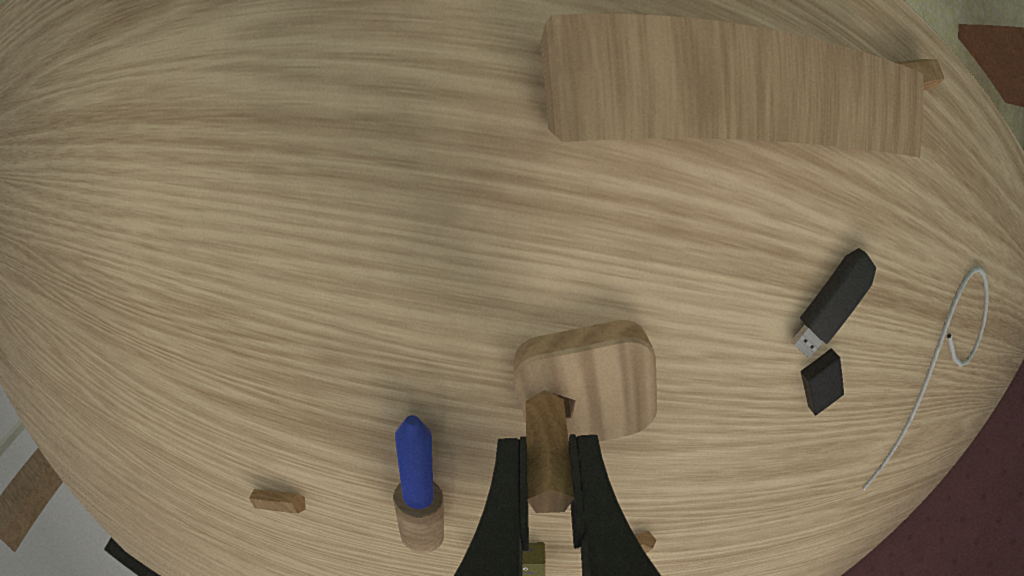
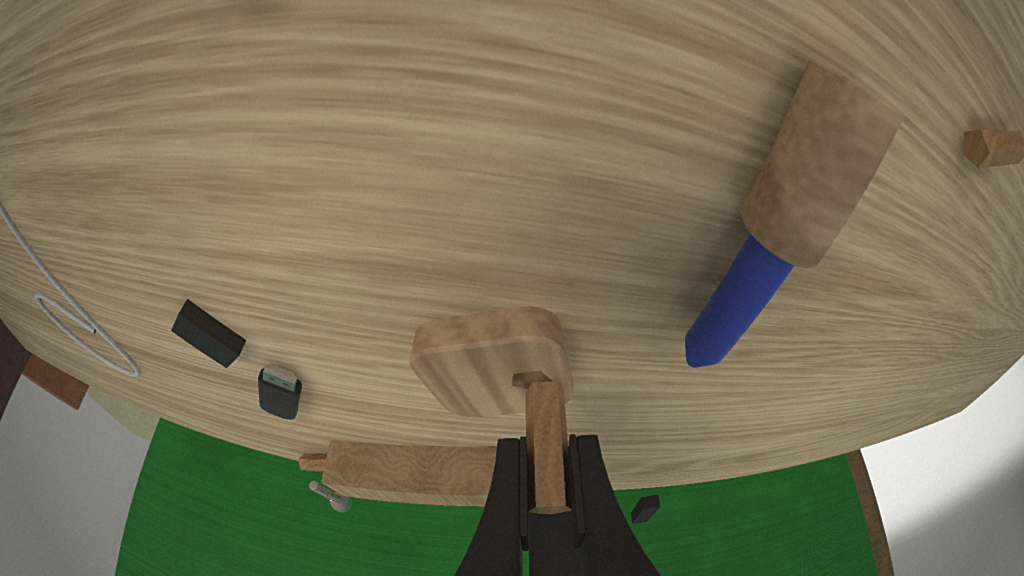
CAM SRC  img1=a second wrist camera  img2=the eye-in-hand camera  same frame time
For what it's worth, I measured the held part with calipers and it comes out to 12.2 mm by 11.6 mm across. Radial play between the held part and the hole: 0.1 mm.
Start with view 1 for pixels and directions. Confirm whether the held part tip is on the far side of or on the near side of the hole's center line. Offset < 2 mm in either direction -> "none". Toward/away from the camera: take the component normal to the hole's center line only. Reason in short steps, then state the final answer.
View 1: tip at [544, 404], hole at [557, 408]
View 2: tip at [544, 389], hole at [530, 381]
Let g be the gap along the axis, d the offset away from view 1's camera, and s the offset to the right in view 1
s ≈ -4.0 mm
In view 1 it looks -1.7 mm out along the axis: 0.7 g + 0.72 d + 0.02 s = -1.7
In view 2 it looks 2.8 mm out along the axis: 0.87 g - 0.5 d + 0.03 s = 2.8
Solving: g = 1.3 mm, d = -3.5 mm
So: Near side
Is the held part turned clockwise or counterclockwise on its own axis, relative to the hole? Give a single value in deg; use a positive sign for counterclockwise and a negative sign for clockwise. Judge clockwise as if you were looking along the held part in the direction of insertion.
-11
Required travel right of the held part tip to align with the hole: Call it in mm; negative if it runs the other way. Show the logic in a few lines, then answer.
Tip at [544, 404], hole at [557, 408]
Gap along the axis ≈ 1.4 mm
Pushed straight in, it lands at [544, 401]
Its miss has a component of 12.2 px left
Scale that way ≈ 3.03 px/mm
Offset = 12.2 / 3.03 = 4.0 mm
So: +4.0
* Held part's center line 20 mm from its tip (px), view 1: [547, 451]
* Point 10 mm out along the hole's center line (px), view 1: [559, 430]
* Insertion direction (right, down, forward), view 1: [0.01, -0.42, 0.91]
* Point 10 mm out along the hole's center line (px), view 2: [531, 410]
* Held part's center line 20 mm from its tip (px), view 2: [547, 449]
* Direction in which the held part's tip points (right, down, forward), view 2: [-0.01, -0.70, 0.71]
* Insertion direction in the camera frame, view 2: [-0.01, -0.70, 0.71]
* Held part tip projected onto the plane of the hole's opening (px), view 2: [544, 386]
